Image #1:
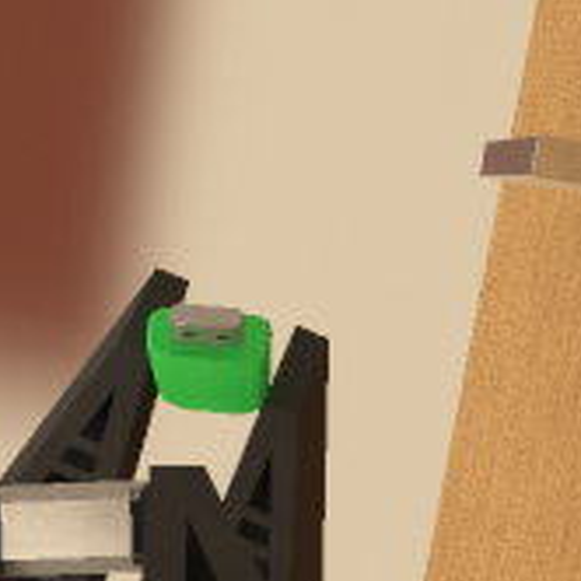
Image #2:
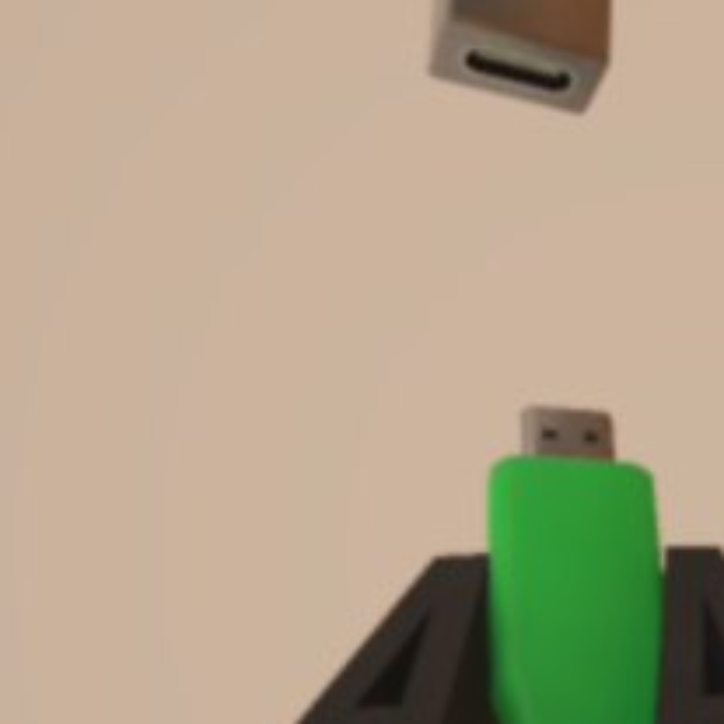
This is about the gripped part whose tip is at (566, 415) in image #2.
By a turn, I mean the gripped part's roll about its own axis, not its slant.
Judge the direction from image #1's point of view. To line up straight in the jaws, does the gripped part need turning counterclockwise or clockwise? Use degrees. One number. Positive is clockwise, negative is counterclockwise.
17

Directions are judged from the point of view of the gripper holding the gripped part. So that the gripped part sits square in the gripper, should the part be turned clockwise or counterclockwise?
counterclockwise

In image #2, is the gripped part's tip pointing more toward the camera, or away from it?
away

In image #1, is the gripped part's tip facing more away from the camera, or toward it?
toward
